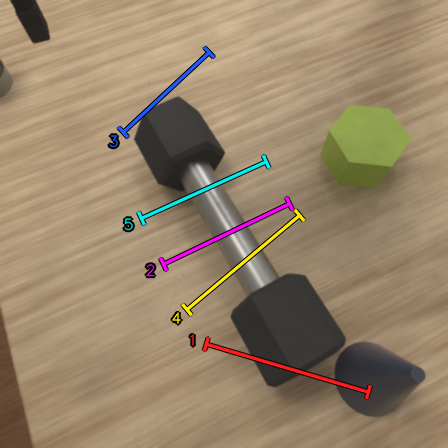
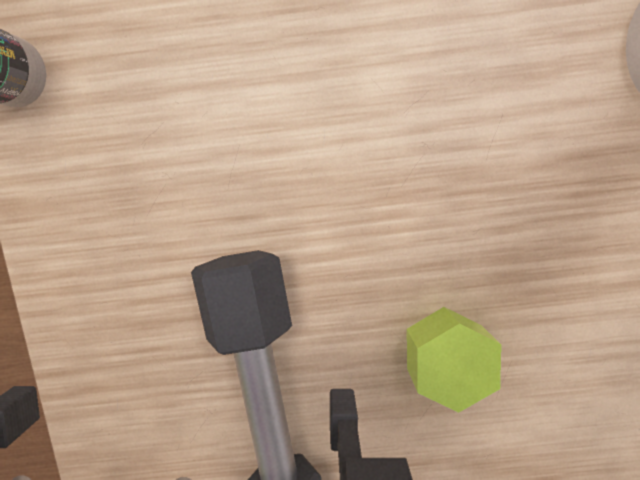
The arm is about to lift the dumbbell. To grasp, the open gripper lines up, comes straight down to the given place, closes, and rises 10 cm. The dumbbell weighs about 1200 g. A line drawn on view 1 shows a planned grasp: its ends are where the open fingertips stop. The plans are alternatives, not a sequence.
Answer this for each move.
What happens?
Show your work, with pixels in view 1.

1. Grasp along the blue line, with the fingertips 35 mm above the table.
Open fingertips: (123, 132) and (209, 52)
Way in: clear.
The fingers overlap it by 4 mm from their tips.
They only catch its edge, so the first finger pushes it aside.
Answer: A finger catches its edge, and pushes it aside.

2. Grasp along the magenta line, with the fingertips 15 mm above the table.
Open fingertips: (163, 264) and (289, 203)
Way in: clear.
The fingers overlap it by 21 mm from their tips.
Width at the pads: 23 mm
Once gripped, the pads press on it head-on.
Weight: about 1200 g
Center of mass: (227, 227), 1 mm horizontally from the middle of where it's gripped
The pads can hold that.
Answer: It's held firmly, and lifts cleanly.
